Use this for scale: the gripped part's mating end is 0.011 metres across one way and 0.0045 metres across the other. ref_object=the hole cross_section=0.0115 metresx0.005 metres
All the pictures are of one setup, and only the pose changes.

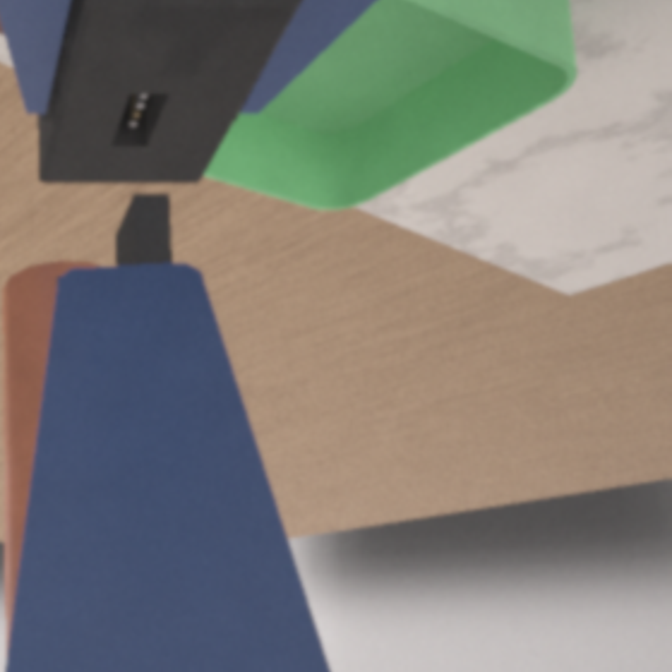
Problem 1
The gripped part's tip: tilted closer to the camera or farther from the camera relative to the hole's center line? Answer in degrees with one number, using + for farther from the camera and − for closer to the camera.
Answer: 0
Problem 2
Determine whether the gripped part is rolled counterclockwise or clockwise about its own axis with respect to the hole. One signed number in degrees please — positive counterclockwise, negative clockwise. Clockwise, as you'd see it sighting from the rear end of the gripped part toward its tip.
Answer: 0
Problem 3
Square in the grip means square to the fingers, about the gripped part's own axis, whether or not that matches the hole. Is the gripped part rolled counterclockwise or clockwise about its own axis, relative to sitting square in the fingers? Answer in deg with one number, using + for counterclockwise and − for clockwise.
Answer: -6
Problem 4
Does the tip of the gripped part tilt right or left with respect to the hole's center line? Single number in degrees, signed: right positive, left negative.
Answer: 0
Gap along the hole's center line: 13.1 mm

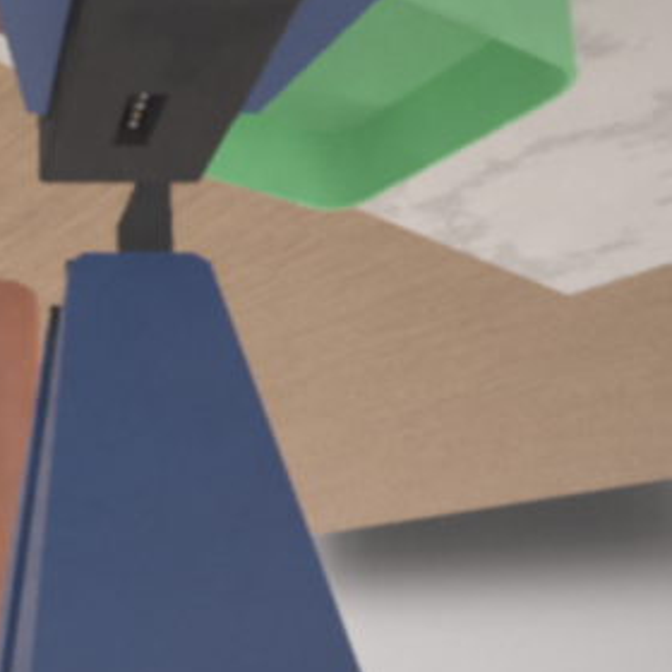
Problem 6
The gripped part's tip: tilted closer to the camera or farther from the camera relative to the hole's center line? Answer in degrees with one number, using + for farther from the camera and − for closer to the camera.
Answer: 0
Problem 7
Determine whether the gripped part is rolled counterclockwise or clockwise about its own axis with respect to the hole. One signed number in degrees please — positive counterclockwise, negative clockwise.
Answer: 0
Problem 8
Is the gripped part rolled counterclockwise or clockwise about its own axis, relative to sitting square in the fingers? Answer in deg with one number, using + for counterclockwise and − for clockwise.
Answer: 0
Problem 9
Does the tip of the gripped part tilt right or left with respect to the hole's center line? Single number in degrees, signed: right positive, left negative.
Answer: 0
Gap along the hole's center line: 11.8 mm

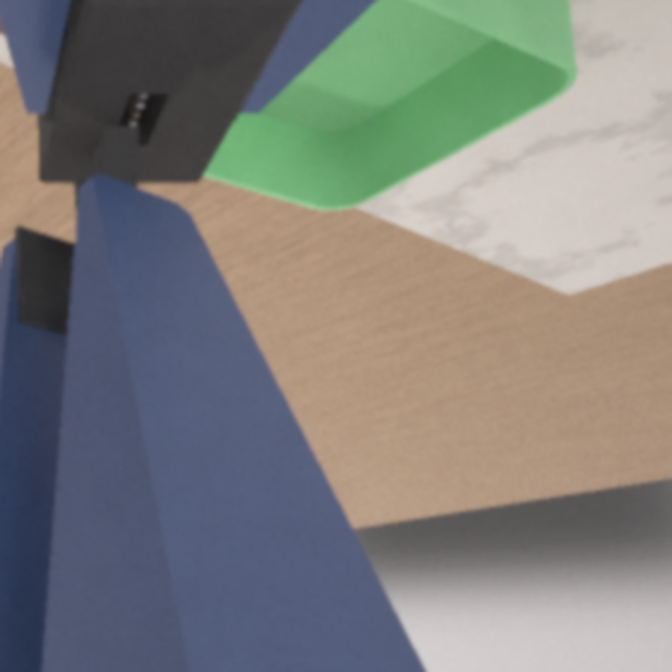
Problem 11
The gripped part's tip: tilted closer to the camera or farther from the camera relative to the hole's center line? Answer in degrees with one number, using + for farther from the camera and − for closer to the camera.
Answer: -4
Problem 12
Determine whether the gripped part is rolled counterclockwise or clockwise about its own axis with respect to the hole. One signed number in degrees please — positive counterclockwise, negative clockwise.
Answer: 1
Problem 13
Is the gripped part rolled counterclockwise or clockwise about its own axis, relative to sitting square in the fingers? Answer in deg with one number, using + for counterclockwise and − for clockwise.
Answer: 31
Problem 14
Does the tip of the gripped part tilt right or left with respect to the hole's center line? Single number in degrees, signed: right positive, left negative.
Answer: 2
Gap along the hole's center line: 0.6 mm

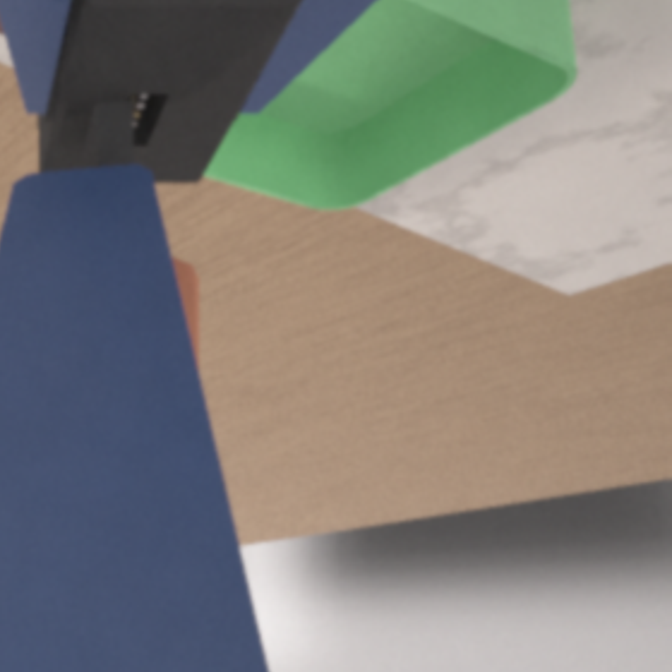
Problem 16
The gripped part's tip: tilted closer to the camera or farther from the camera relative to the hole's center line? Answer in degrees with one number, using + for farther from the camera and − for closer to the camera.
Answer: -1
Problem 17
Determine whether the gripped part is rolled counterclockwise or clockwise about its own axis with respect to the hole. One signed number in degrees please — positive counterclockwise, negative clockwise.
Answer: 1
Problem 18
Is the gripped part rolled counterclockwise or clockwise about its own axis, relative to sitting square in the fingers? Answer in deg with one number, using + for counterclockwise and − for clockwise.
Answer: -11
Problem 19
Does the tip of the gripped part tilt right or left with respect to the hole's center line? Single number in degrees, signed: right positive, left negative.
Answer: 0
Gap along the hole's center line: 0.2 mm
